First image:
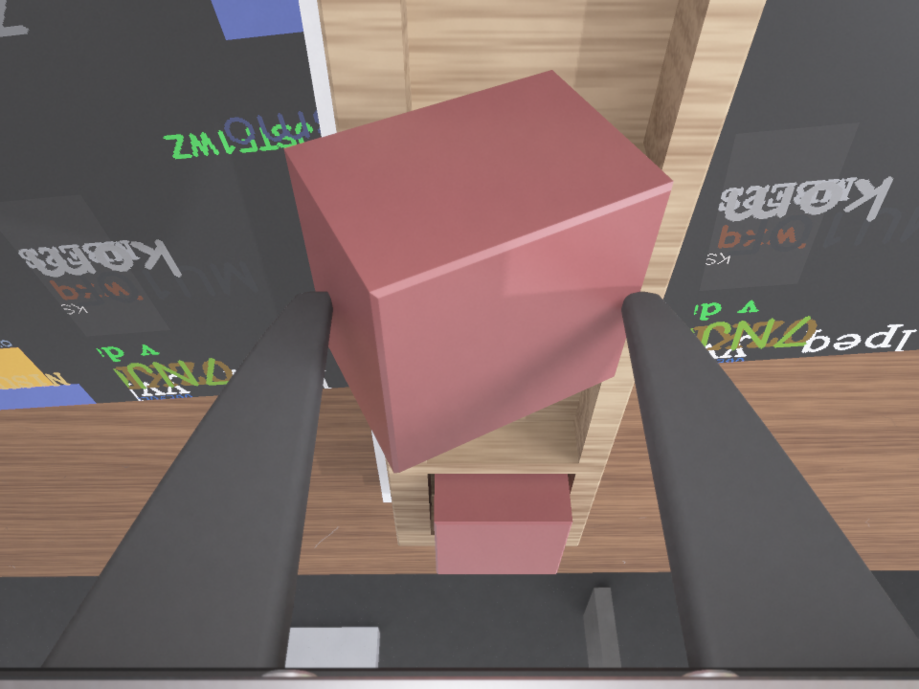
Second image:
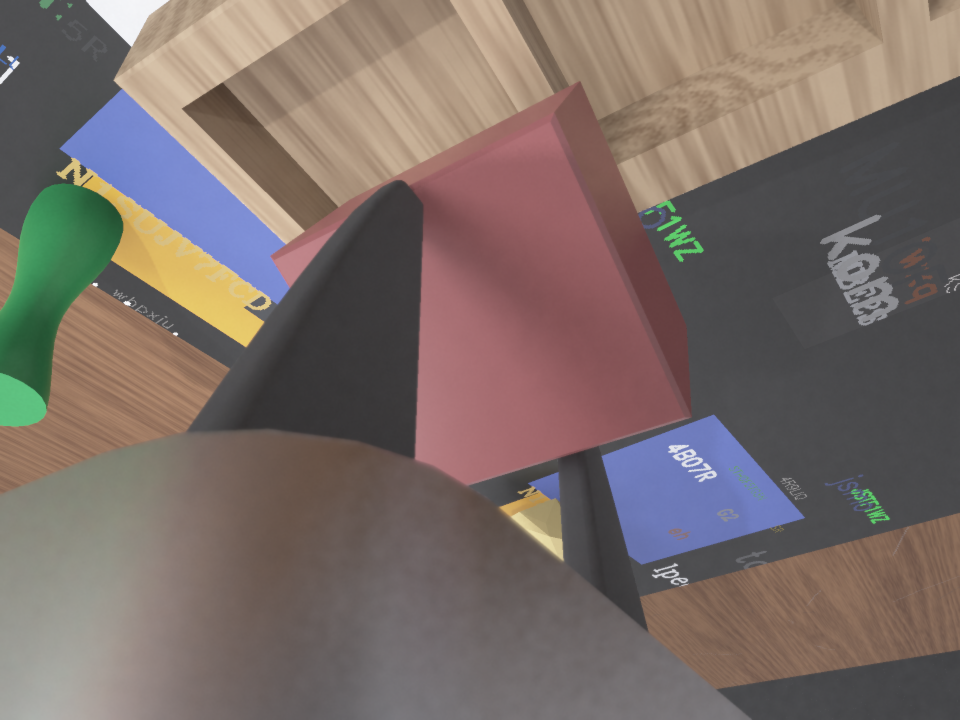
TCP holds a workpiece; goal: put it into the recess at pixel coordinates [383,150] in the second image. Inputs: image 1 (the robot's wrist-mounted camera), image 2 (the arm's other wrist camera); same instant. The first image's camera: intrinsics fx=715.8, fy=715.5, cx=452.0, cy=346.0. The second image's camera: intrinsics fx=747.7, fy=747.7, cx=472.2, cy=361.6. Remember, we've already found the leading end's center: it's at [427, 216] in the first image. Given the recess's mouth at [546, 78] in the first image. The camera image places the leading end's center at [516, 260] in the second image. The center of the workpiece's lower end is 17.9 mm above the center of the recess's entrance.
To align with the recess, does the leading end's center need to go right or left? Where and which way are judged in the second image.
left
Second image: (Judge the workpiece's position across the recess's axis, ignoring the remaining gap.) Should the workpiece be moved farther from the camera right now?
No
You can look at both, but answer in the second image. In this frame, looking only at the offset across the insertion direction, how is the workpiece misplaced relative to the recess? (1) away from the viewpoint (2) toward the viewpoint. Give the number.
1
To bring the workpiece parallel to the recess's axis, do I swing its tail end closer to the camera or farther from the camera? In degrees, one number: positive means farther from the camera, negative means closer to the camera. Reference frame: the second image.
23.3
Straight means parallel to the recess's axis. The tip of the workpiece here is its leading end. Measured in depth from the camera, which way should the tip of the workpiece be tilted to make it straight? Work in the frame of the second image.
Toward the camera
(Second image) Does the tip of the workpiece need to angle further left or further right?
Further left
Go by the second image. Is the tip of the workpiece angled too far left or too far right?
Too far right
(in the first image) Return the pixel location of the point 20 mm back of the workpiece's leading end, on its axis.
[483, 293]
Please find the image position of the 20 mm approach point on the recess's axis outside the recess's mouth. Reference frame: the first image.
[556, 151]
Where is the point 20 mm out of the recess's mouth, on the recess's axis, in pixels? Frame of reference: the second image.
[374, 225]
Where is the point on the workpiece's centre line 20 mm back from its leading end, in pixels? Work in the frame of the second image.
[493, 304]
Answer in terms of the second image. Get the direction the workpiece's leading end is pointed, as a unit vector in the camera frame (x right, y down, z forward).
[0.22, -0.45, 0.87]
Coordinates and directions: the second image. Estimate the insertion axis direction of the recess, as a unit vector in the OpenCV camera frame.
[-0.01, -0.78, 0.63]
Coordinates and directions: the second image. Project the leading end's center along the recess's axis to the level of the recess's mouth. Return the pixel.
[512, 194]
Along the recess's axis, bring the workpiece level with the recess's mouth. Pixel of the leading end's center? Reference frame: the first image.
[429, 152]
